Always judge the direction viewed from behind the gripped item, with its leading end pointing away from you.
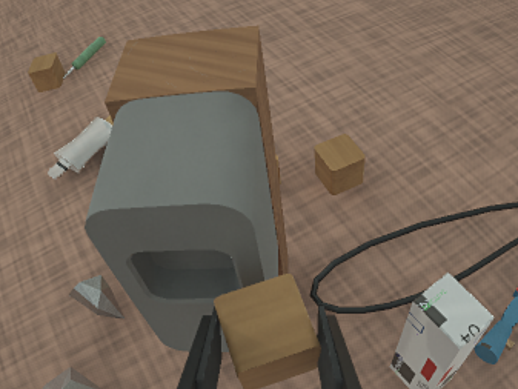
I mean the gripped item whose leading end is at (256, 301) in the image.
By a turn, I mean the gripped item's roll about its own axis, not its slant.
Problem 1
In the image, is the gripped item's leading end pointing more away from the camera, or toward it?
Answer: away
